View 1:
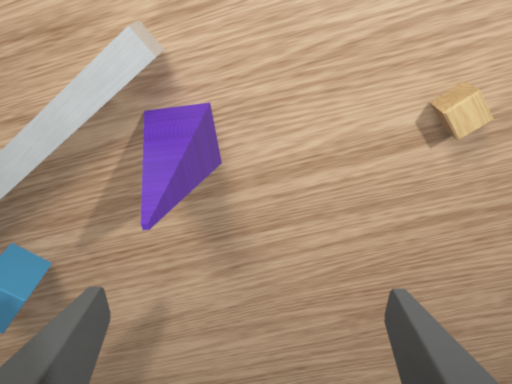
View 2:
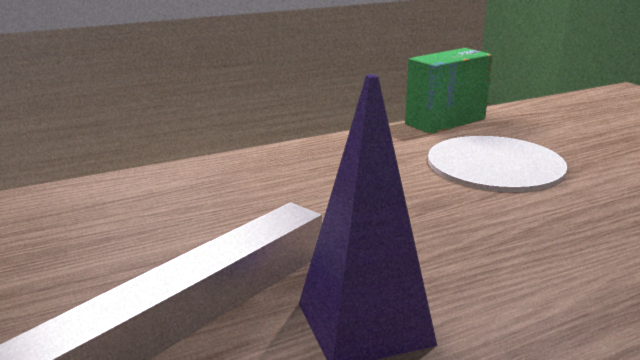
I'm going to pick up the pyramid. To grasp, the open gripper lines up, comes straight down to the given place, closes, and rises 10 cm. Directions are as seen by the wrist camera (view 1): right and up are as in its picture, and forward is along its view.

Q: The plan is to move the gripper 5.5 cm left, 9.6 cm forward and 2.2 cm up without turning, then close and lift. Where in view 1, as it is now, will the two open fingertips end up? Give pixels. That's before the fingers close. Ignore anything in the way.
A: (76, 218) and (239, 219)

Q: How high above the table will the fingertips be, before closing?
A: 9.8 cm

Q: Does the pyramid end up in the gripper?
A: Yes.
